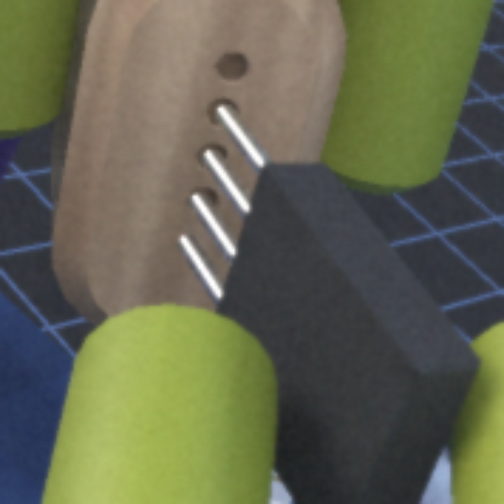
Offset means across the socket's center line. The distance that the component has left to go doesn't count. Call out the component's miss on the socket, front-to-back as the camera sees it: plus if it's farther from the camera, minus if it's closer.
+0.9 mm
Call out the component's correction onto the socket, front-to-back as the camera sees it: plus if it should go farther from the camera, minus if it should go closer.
-0.9 mm
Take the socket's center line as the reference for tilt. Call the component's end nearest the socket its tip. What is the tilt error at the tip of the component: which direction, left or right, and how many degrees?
Left, 17°
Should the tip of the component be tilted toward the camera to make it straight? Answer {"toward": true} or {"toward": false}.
{"toward": false}
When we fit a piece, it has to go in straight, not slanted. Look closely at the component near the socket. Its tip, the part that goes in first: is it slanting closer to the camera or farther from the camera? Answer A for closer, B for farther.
A
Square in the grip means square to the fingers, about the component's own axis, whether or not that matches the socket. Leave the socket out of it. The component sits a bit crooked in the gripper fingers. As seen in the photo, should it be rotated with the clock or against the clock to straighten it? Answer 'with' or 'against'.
against
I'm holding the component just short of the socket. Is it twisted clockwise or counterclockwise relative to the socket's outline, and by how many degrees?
Clockwise, 2 degrees.
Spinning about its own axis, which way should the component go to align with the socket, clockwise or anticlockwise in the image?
It should go anticlockwise.
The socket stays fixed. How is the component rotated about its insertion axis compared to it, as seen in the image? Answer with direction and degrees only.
clockwise 2 degrees
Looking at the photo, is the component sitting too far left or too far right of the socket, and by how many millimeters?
Too far left, 1.3 mm
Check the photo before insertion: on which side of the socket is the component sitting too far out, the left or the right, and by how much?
The left, 1.3 mm
